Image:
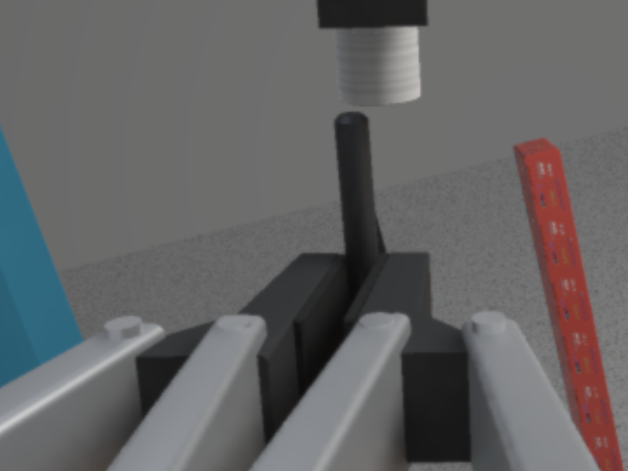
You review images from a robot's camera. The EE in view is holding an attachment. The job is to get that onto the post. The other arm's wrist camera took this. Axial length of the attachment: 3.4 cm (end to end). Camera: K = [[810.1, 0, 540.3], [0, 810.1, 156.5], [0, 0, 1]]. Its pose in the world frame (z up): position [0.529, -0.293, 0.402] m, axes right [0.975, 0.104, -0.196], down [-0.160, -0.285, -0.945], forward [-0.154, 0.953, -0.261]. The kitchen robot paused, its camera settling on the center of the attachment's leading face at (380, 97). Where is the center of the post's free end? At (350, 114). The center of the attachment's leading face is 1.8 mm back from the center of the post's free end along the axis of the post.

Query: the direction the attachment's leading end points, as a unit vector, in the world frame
[-0.19, 0.00, -0.98]
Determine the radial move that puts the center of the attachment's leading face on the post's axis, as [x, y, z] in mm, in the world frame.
[-3.8, -4.9, 0.7]
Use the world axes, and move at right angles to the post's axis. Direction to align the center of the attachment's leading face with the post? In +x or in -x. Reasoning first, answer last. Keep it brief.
Move right ≈ -5.2 mm, along [0.93, 0.32, -0.18]
Move away from the camera ≈ -3.4 mm, along [-0.31, 0.95, 0.06]
x: -5.2 × 0.93 + -3.4 × -0.31 = -3.8 mm
Final answer: -x
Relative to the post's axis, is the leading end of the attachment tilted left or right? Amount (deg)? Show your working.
Leading end at (380, 97)
10 mm back along its center line: (376, 40)
If it were straight, that would be at (376, 40)
The difference has a component of 0.0 px right
At about 5.98 px/mm, that's 0.0 / 5.98 = 0.0 mm
Its back end leans asin(0.0 / 10) = 0° that way
Final answer: 0°
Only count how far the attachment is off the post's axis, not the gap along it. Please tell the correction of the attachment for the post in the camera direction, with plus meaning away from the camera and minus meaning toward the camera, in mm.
-3.4 mm
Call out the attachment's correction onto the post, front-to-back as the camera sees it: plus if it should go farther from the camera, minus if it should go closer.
-3.4 mm
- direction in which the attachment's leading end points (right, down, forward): [0.01, 0.96, 0.29]
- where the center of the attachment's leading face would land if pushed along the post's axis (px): (381, 107)
